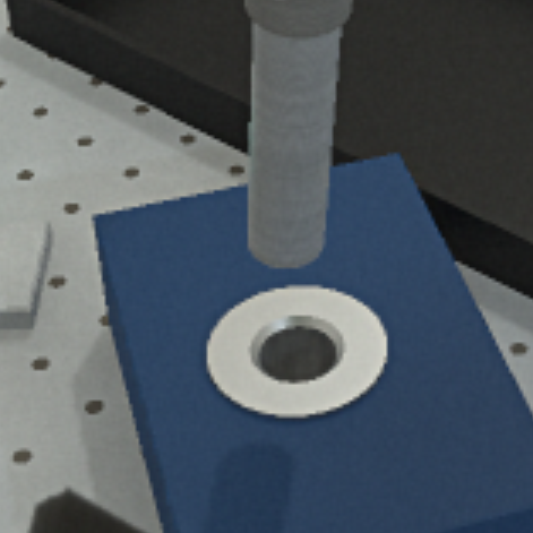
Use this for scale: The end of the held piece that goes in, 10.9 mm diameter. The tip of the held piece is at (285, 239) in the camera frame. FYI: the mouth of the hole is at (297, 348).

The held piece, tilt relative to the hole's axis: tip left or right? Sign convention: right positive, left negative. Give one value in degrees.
-4
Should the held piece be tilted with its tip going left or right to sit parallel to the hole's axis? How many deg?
right, 4°
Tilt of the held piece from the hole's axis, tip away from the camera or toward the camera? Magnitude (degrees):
away, 8°
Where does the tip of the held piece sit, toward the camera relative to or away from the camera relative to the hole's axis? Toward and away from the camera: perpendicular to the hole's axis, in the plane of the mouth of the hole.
toward
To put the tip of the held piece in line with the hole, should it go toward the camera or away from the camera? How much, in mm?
away, 5 mm
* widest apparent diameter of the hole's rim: 79 px
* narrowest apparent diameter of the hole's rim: 56 px
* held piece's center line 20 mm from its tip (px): (290, 141)
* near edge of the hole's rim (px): (299, 376)
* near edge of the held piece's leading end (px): (287, 268)
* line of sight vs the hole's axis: 45°
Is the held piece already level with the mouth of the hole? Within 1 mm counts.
no
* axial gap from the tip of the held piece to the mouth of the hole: 27 mm
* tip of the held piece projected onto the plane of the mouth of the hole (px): (294, 373)
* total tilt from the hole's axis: 9°
